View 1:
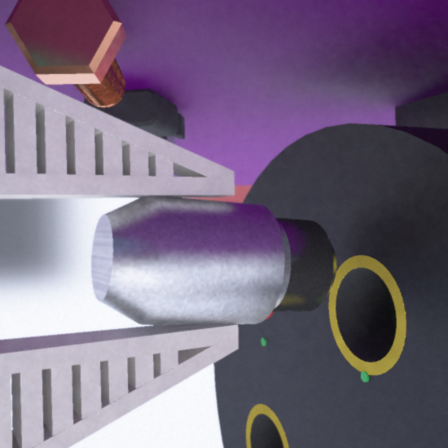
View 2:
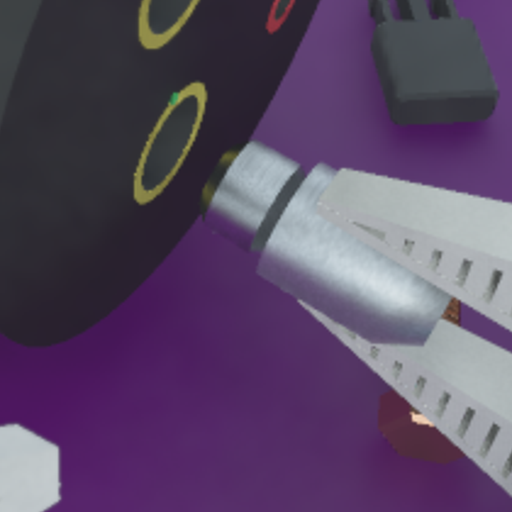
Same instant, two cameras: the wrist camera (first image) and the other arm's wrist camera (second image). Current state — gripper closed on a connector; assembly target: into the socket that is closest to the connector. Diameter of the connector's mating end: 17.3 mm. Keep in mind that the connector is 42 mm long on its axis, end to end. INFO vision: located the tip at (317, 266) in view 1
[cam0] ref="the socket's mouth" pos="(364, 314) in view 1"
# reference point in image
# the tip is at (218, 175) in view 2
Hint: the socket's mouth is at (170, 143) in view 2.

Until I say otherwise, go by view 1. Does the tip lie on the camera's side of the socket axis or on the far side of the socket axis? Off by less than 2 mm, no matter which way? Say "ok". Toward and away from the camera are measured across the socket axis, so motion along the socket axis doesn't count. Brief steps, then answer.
View 1: tip at (317, 266), socket at (364, 314)
View 2: tip at (218, 175), socket at (170, 143)
Let g be the gap along the axis, d the offset away from view 1's camera, and s the offset downward in view 1
s ≈ -9.9 mm
In view 1 it looks 7.3 mm out along the axis: 0.79 g + 0.62 d + 0.03 s = 7.3
In view 2 it looks 1.2 mm across the axis (down is positive): -0.9 d - 0.44 s = 1.2
Solving: g = 6.9 mm, d = 3.5 mm
=> far side
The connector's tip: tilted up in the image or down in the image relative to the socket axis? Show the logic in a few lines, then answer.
Tip at (317, 266)
30 mm back along its center line: (170, 260)
If it were straight, that would be at (170, 275)
The difference has a component of 14.8 px up in the image
At about 5.88 px/mm, that's 14.8 / 5.88 = 2.5 mm
Its back end leans asin(2.5 / 30) = 5° that way, so its tip points down in the image
=> down
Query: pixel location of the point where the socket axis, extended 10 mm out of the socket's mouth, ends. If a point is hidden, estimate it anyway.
(320, 319)
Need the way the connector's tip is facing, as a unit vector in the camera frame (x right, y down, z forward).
[0.90, 0.06, 0.42]
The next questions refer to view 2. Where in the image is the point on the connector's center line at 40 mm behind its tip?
(434, 302)
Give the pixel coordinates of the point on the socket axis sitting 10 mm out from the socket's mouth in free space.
(223, 170)
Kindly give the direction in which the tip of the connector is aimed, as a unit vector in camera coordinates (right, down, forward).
[-0.80, -0.47, 0.37]
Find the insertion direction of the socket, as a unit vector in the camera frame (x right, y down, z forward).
[-0.80, -0.41, 0.43]
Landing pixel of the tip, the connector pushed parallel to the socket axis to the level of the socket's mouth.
(183, 157)
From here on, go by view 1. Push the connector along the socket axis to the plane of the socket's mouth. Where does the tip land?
(346, 264)
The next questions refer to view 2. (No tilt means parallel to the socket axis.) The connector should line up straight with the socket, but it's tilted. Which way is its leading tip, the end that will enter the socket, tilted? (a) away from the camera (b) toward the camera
b
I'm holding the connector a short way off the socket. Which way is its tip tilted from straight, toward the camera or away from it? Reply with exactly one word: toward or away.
toward
